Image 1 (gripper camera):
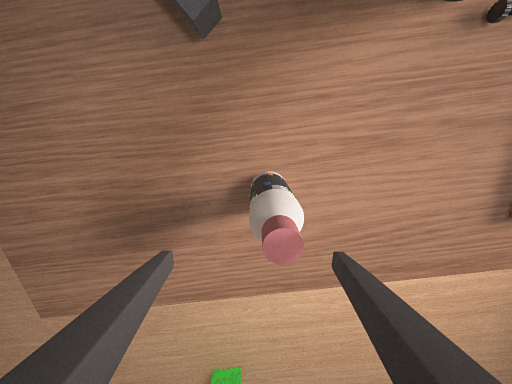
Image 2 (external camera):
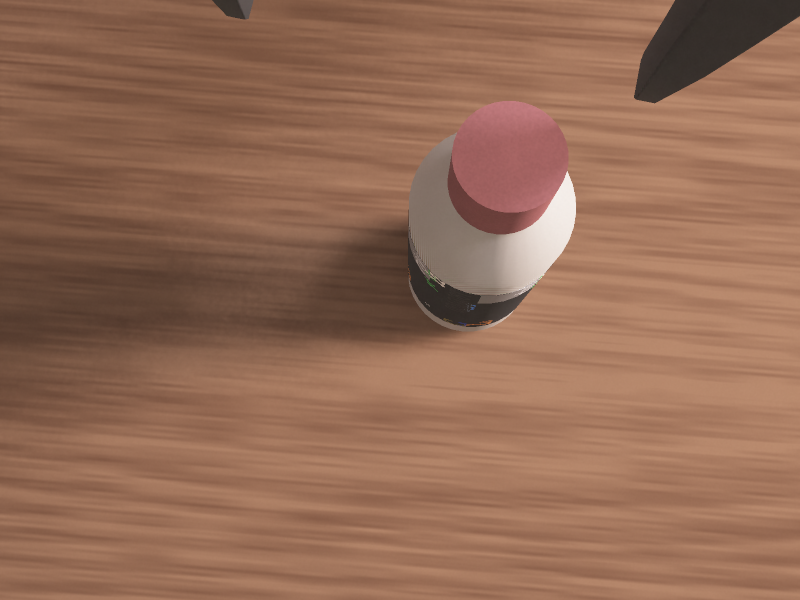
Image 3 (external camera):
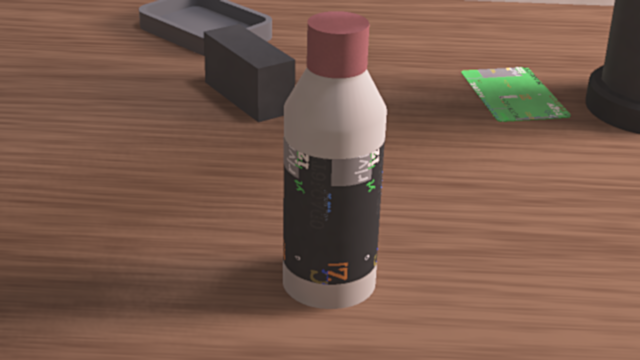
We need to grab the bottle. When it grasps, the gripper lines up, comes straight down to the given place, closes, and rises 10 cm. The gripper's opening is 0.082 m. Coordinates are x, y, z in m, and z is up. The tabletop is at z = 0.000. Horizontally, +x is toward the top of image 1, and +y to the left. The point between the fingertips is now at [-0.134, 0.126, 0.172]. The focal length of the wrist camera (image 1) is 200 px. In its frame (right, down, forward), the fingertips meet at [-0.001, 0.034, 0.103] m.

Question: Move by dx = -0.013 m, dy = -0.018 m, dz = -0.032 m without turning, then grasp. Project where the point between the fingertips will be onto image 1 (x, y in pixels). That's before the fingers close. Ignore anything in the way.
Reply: [280, 245]

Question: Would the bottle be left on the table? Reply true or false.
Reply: false

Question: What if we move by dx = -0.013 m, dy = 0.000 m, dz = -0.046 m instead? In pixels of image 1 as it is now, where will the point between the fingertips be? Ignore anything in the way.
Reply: [253, 235]

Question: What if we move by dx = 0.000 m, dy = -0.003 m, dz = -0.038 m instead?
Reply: [257, 224]

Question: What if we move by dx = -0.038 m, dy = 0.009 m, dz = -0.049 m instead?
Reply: [243, 261]

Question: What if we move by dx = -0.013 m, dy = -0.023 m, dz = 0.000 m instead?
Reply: [296, 278]
